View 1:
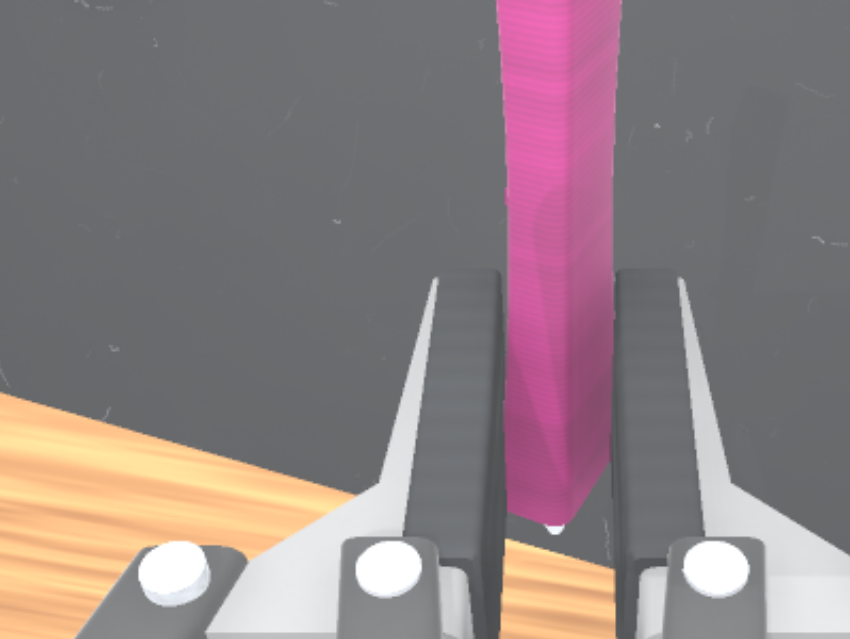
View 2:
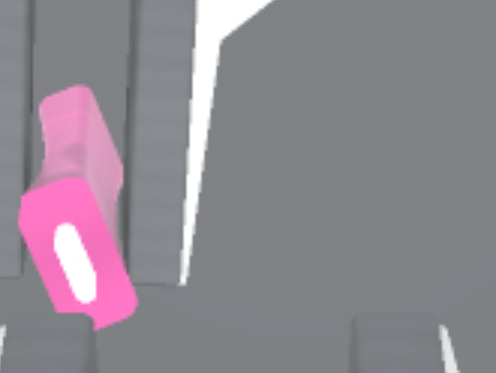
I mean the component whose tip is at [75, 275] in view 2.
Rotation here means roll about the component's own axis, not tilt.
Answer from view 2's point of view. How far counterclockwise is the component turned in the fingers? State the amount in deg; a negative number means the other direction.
25
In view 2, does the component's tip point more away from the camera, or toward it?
toward
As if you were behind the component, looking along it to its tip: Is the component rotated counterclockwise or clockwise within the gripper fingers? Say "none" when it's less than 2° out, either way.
clockwise
